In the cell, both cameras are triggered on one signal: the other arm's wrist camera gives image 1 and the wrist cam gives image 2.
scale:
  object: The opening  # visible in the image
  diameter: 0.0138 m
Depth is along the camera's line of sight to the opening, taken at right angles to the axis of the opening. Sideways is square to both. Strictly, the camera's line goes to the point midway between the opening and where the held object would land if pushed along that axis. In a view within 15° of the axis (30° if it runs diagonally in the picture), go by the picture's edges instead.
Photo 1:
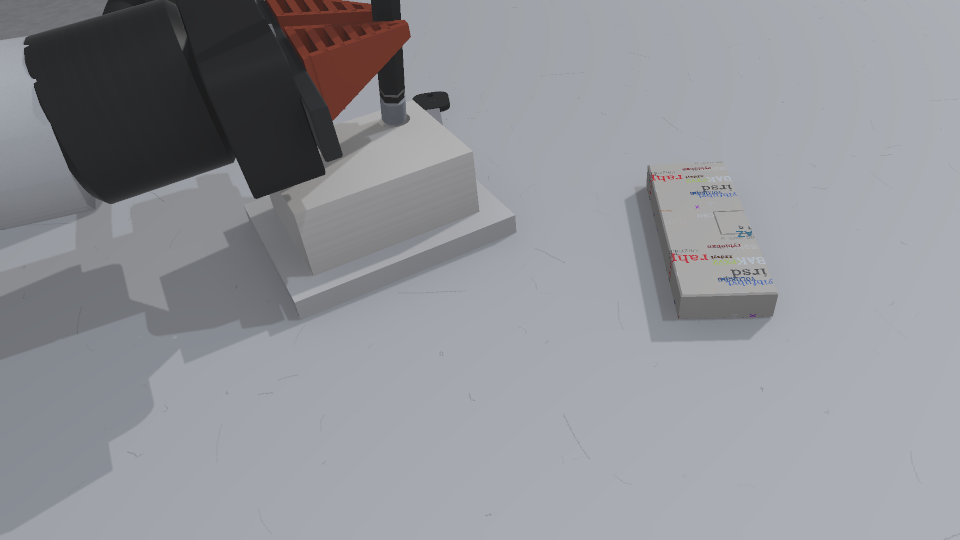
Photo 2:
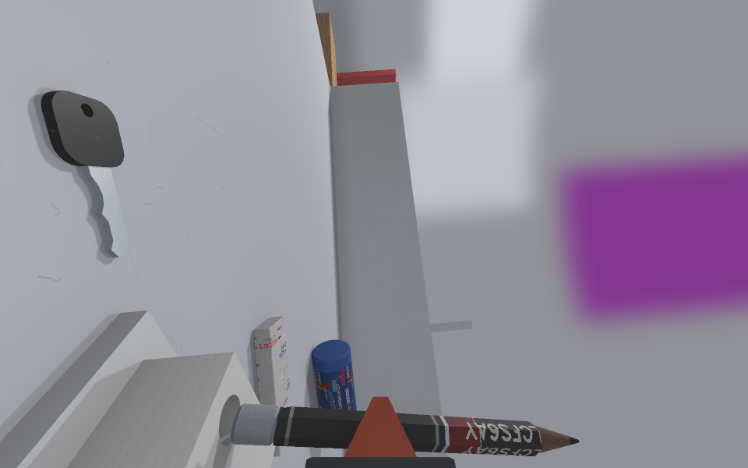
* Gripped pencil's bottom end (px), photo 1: (394, 118)
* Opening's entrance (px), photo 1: (394, 120)
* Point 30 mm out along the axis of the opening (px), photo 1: (382, 54)
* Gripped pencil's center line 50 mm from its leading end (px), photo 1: (386, 17)
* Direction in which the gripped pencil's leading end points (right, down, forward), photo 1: [-0.04, 0.58, 0.81]
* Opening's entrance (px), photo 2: (230, 419)
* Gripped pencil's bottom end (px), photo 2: (235, 423)
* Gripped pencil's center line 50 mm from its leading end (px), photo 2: (390, 431)
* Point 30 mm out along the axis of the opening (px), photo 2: (326, 409)
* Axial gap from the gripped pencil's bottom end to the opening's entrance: 1.4 mm
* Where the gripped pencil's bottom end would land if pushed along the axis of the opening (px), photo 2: (231, 423)
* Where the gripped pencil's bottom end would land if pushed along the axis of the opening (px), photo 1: (394, 121)

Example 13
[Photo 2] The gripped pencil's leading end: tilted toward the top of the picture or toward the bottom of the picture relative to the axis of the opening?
Up

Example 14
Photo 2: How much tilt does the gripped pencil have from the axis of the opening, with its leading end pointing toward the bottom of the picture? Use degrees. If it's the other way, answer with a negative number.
-8

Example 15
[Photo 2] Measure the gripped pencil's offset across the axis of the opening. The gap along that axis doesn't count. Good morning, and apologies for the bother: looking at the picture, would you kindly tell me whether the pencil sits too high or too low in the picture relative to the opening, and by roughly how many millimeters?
Too low, by 1.2 mm

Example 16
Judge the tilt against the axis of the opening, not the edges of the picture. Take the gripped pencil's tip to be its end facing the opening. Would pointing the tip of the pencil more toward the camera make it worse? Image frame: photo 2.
Yes
